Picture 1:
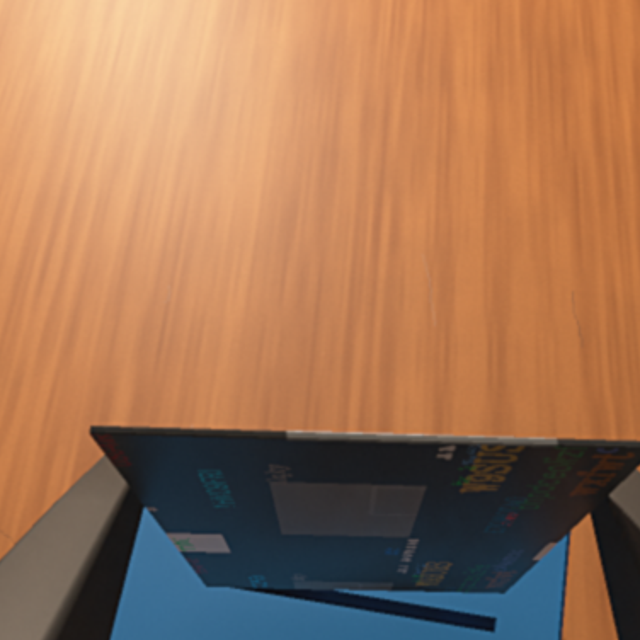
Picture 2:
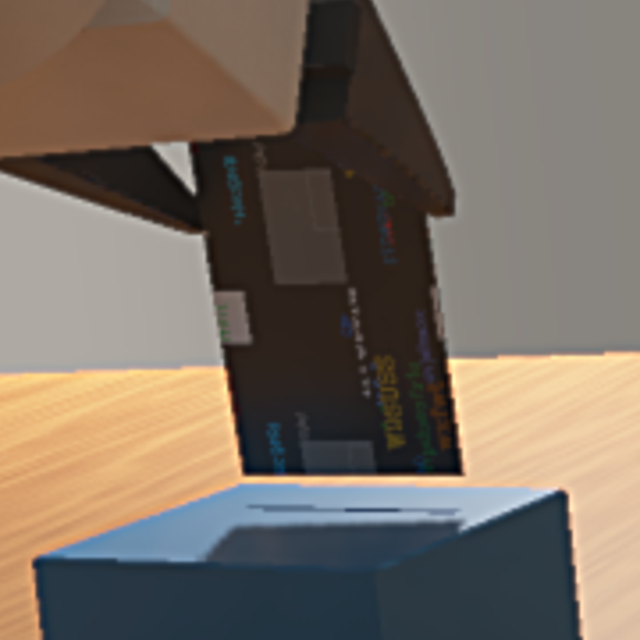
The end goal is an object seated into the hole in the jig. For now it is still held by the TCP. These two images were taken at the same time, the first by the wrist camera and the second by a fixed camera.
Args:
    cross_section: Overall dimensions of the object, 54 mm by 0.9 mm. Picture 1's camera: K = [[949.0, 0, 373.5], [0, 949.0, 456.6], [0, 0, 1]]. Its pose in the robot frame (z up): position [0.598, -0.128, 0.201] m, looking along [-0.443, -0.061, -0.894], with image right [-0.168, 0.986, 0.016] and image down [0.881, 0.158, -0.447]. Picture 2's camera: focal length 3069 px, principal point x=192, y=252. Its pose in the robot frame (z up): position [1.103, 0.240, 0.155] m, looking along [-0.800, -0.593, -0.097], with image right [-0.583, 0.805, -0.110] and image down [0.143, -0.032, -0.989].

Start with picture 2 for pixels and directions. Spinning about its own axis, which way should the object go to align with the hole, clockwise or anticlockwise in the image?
It should go clockwise.

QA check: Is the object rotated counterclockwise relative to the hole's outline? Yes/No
Yes

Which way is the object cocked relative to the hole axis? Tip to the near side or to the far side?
far side

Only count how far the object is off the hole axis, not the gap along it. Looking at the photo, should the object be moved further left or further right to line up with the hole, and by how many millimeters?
Further left, 1.2 mm

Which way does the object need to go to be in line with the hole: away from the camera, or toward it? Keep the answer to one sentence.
It needs to go away from the camera.

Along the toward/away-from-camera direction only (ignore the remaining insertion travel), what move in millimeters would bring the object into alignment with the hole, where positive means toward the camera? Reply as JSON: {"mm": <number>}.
{"mm": -0.8}

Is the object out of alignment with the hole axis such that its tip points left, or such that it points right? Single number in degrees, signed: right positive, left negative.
3
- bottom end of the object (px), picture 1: x=356, y=588
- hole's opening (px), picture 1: x=348, y=600
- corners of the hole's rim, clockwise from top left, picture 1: x=205, y=568, x=496, y=617, x=495, y=632, x=202, y=582
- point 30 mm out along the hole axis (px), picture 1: x=347, y=541
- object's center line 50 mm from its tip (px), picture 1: x=364, y=524
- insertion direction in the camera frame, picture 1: [-0.02, 0.45, 0.89]
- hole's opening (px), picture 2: x=349, y=509
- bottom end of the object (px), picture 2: x=351, y=475
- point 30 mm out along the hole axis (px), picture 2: x=335, y=377
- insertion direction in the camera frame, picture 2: [0.11, 0.99, 0.10]
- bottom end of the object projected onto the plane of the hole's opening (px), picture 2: x=355, y=509
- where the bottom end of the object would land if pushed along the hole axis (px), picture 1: x=356, y=601
